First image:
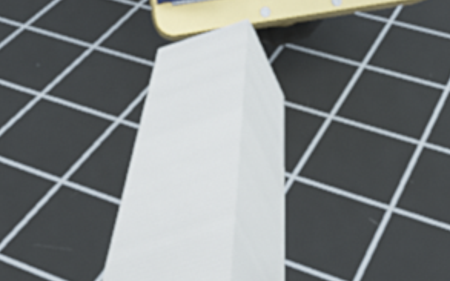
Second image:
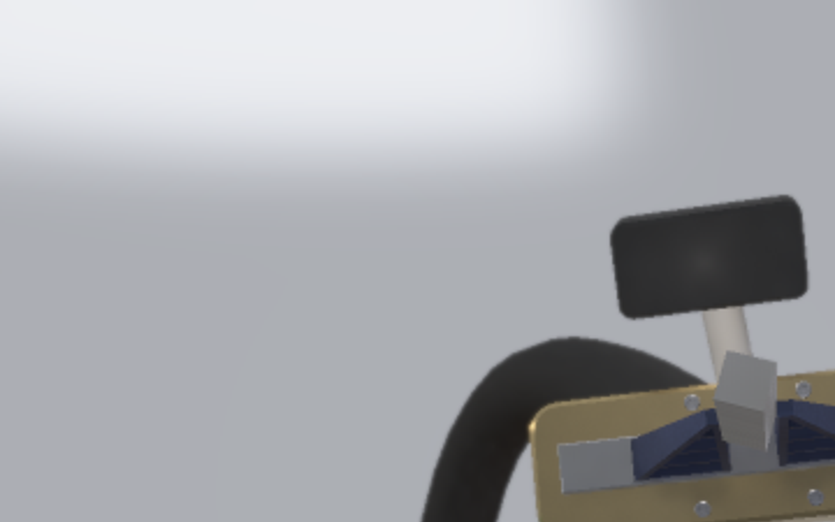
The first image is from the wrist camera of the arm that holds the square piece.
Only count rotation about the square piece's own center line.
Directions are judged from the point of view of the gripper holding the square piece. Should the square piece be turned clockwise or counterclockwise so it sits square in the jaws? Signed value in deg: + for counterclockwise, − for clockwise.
-21
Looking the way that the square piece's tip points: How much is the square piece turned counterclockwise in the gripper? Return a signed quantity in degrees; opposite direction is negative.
21
